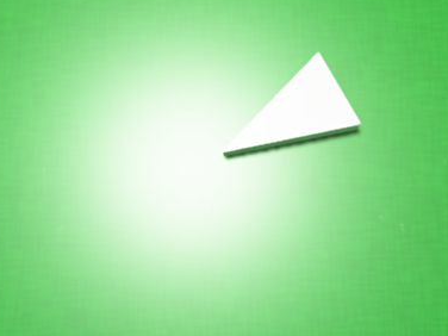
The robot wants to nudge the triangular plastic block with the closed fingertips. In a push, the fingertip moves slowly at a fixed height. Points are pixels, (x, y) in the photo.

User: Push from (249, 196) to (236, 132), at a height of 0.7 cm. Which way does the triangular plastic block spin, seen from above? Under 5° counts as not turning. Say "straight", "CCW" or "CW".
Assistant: CW

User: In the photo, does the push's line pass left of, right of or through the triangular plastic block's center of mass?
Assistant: Left of it

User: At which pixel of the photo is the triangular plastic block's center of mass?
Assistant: (299, 112)
